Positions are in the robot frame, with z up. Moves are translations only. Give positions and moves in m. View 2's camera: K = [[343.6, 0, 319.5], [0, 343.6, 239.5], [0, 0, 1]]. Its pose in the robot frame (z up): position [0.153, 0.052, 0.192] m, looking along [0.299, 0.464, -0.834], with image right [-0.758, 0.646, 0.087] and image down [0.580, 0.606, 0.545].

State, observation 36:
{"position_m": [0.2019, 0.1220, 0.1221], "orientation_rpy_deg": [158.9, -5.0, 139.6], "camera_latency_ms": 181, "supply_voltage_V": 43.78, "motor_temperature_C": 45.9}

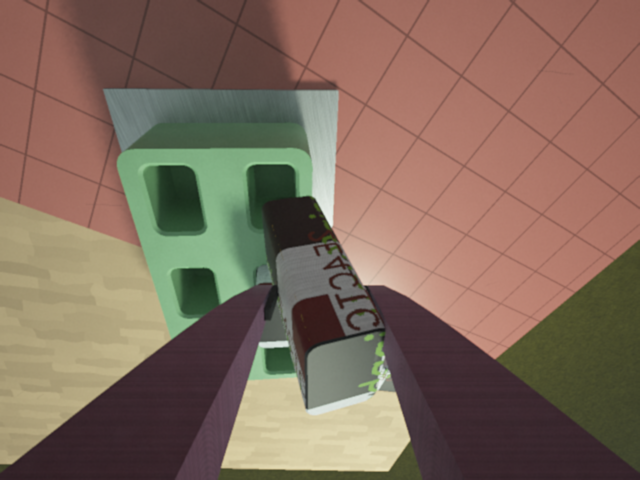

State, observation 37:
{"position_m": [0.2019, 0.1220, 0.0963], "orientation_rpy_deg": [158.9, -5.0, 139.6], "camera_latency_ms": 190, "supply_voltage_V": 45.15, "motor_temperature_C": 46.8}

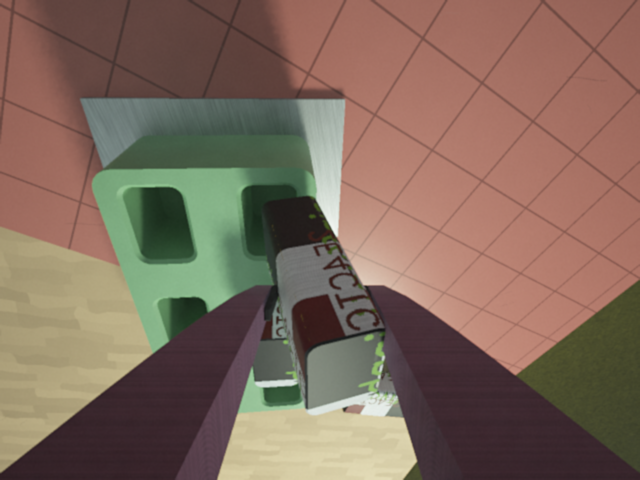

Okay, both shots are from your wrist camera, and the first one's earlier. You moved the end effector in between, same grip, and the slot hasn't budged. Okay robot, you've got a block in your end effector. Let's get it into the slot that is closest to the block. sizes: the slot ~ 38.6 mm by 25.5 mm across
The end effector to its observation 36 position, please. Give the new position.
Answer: [0.2019, 0.1220, 0.1221]
